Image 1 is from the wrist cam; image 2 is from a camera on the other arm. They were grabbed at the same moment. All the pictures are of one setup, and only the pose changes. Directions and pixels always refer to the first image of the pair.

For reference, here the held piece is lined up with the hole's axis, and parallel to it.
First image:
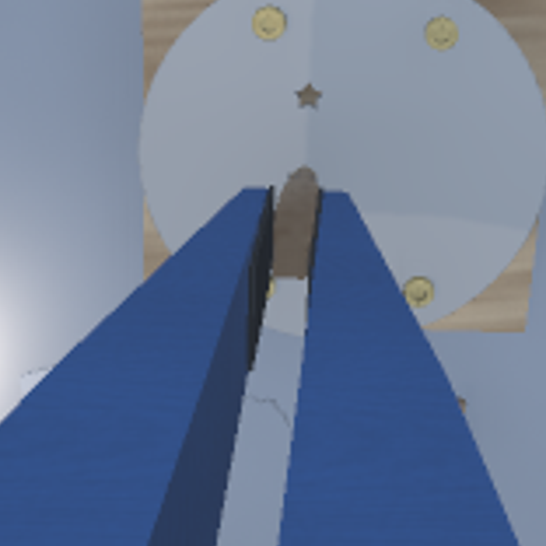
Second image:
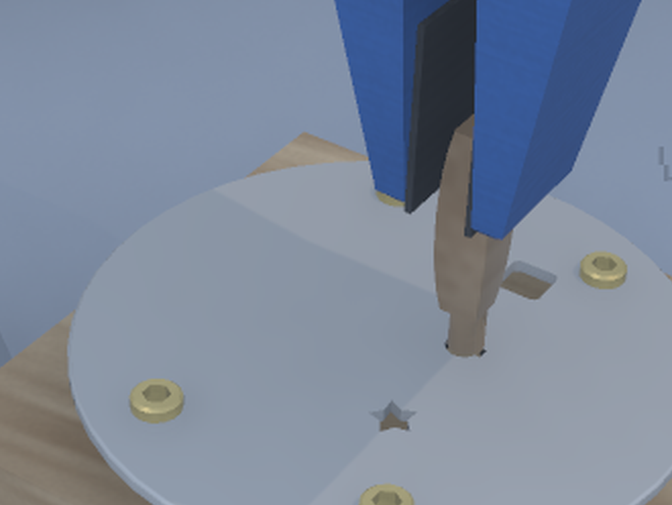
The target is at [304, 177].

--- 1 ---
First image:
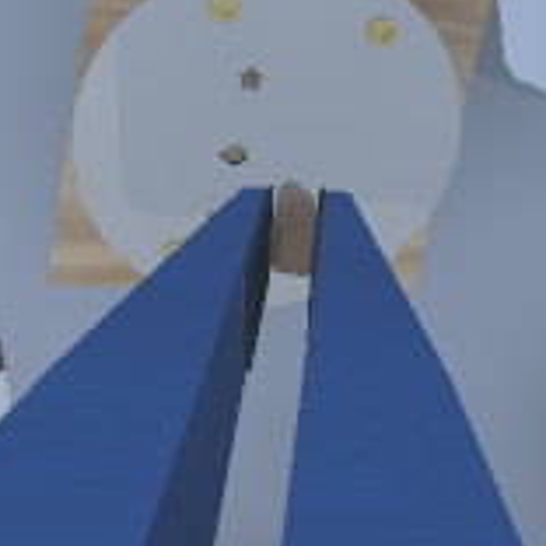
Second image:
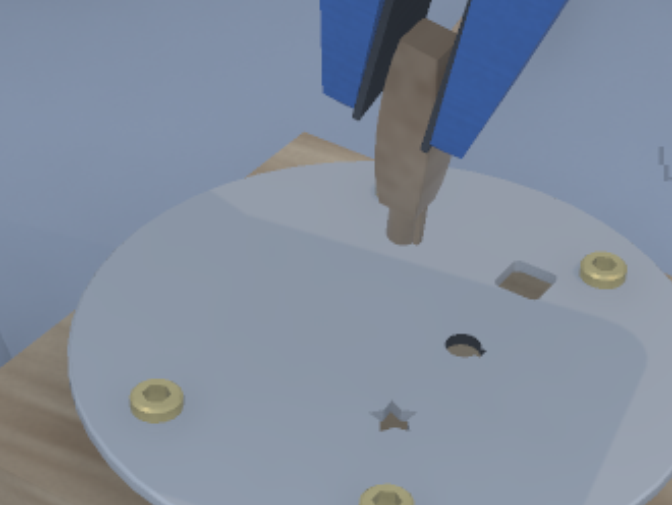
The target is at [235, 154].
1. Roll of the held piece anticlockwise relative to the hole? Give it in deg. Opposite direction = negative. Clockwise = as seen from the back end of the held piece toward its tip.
-1

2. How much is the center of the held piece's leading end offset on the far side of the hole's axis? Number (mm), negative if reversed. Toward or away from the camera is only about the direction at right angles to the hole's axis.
3.5

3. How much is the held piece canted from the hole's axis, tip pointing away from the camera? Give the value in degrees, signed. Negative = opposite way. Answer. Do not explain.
10
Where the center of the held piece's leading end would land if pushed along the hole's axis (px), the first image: [283, 160]

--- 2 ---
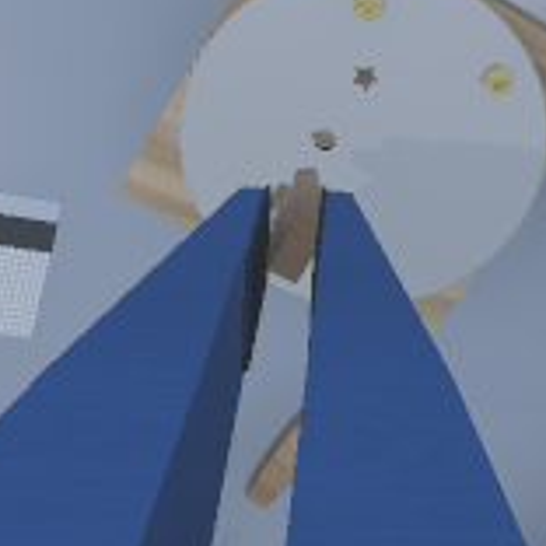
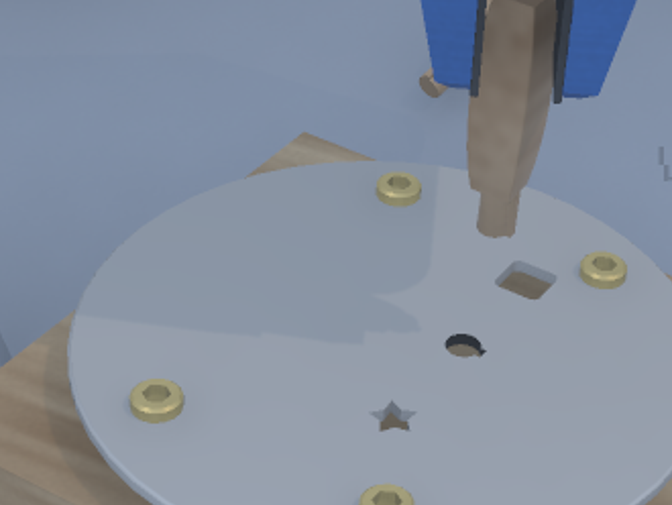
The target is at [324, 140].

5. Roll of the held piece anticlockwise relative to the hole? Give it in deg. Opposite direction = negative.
1

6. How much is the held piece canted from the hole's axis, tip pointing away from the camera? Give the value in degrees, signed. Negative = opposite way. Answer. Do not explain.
-1
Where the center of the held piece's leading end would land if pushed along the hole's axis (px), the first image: [314, 140]

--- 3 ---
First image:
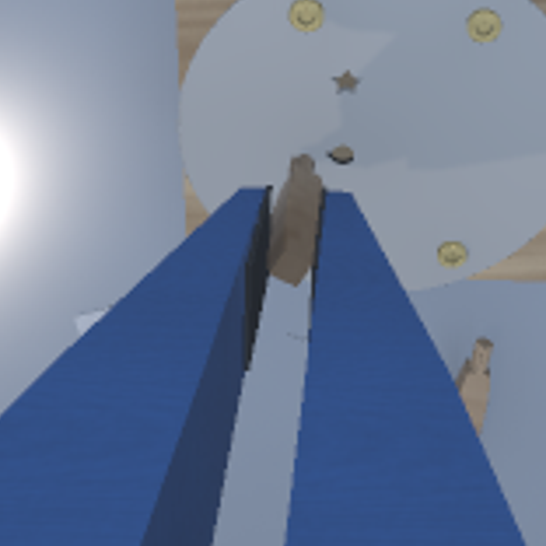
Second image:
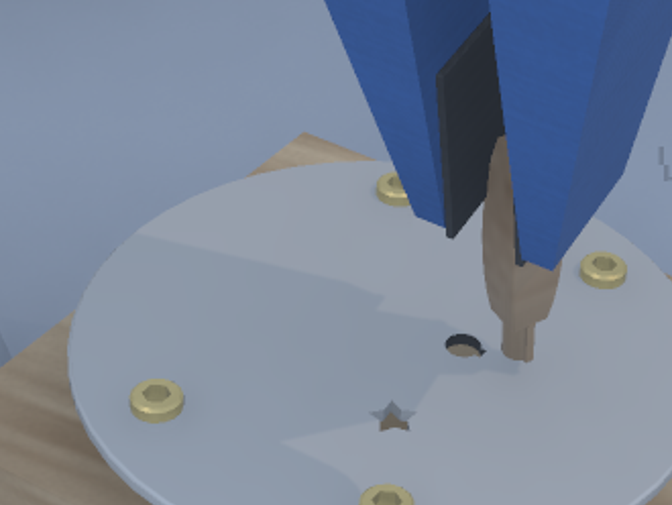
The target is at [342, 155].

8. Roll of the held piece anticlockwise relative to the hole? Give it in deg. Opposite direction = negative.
-27

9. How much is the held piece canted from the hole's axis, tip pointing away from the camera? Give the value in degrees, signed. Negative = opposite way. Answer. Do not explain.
5
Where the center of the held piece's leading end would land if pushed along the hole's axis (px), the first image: [305, 155]

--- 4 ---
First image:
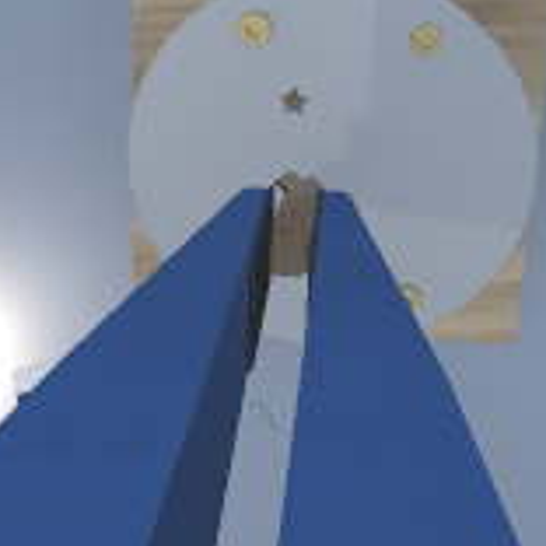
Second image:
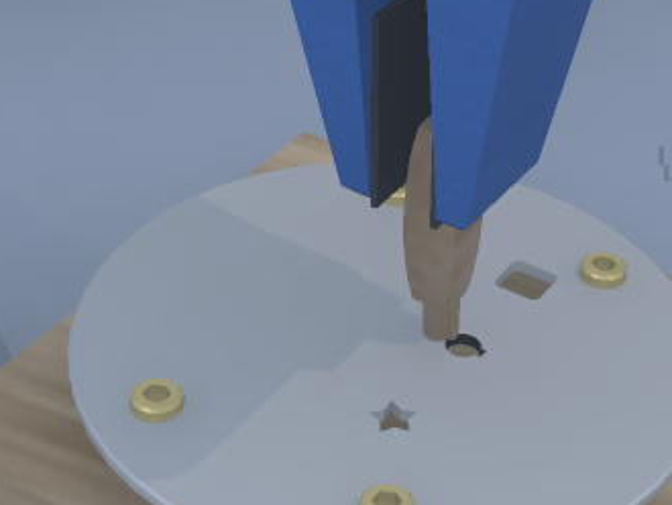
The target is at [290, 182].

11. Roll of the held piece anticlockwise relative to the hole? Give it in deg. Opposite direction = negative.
0

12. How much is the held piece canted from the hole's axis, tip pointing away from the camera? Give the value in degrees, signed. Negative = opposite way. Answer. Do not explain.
4
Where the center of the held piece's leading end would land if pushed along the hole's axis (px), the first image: [310, 185]

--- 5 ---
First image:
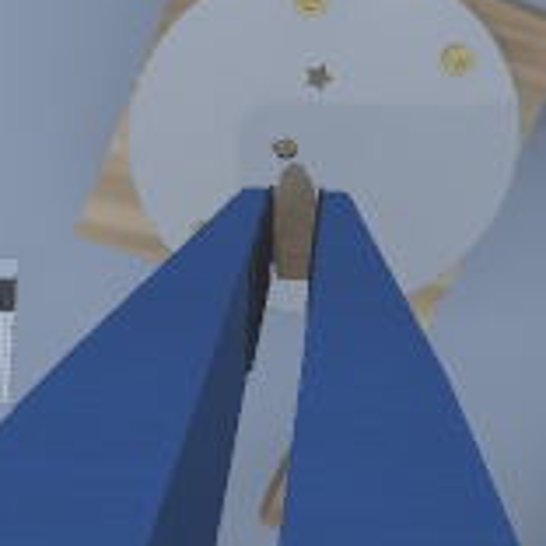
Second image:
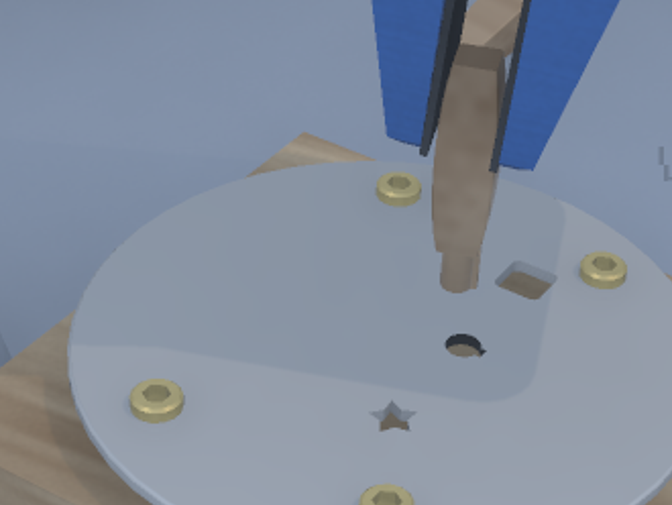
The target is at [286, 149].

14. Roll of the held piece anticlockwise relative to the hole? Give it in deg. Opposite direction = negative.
20

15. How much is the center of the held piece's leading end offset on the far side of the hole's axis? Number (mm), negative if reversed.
0.7

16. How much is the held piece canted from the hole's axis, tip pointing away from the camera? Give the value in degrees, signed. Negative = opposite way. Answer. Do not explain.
-1
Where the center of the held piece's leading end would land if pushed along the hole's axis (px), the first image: [294, 152]
